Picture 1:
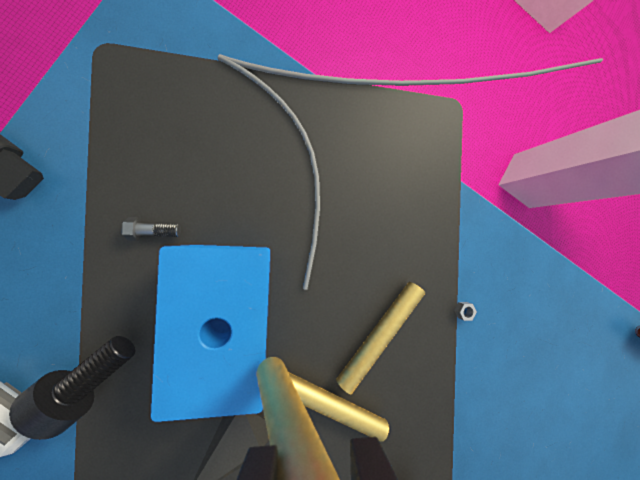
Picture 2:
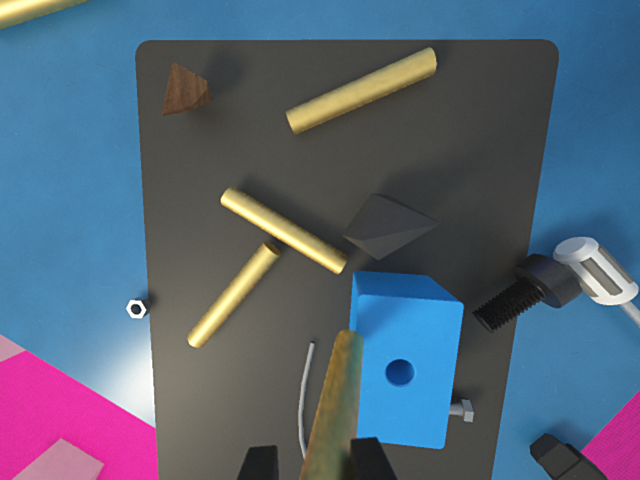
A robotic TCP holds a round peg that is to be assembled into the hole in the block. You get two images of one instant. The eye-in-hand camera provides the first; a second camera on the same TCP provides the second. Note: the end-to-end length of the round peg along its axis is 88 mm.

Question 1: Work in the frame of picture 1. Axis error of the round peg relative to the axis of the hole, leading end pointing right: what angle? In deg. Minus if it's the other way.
-7

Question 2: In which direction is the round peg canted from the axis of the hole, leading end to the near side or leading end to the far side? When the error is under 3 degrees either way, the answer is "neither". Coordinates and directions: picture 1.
far side

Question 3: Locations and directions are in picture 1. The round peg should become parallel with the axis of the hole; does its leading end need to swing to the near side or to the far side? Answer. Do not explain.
near side

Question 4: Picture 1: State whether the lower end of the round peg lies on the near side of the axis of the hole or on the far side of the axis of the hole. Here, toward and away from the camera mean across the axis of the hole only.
far side

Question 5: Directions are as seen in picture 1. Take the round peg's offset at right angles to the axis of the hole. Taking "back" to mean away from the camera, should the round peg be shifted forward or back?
forward

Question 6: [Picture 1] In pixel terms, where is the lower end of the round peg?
(271, 371)

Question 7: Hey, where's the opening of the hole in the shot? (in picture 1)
(215, 333)

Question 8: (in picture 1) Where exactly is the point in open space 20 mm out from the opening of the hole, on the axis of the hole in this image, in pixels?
(204, 351)

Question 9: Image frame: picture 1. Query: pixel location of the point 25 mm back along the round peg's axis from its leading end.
(279, 398)

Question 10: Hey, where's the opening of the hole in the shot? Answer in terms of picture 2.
(400, 373)

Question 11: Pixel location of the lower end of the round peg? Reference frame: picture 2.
(349, 342)

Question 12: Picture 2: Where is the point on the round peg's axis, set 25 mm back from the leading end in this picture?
(343, 378)

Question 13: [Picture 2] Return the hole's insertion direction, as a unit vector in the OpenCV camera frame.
[0.08, -0.14, 0.99]

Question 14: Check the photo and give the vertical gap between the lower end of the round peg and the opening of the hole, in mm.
5.0

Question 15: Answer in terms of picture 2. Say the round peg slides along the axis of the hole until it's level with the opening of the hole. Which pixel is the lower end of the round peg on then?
(349, 336)

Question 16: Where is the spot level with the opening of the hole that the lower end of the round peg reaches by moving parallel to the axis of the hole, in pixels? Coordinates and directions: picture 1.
(271, 366)

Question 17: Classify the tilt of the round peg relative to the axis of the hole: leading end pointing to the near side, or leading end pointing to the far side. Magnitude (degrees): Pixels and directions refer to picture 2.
2 degrees to the near side

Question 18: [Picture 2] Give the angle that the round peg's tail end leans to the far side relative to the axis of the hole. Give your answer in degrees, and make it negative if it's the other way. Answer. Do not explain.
2
